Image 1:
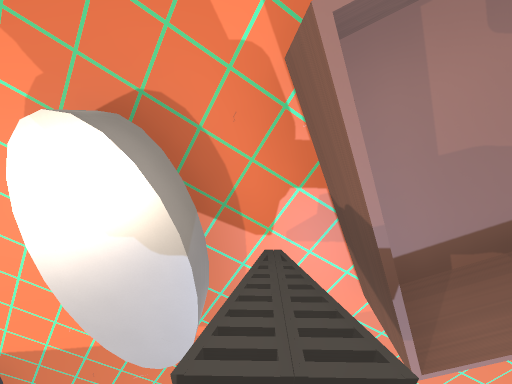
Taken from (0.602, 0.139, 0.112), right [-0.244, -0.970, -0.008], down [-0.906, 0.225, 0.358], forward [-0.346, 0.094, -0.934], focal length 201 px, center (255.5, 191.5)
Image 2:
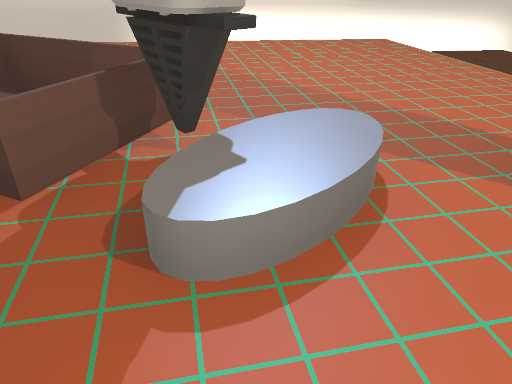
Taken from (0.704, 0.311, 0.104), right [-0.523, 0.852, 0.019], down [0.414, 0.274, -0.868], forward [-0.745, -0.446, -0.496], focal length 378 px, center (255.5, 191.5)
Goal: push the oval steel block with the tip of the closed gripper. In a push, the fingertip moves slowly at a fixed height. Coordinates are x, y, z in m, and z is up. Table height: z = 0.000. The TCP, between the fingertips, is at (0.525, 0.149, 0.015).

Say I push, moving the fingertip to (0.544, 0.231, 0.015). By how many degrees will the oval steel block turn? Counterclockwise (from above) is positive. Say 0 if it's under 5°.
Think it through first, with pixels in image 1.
The push goes from (272, 254) to (129, 256).
In image 1, it goes mostly left.
The center of mass is at (132, 256).
The push's line passes through the center of mass.
Pushing left, through the center of mass, slides it with almost no turn.
Answer: 0
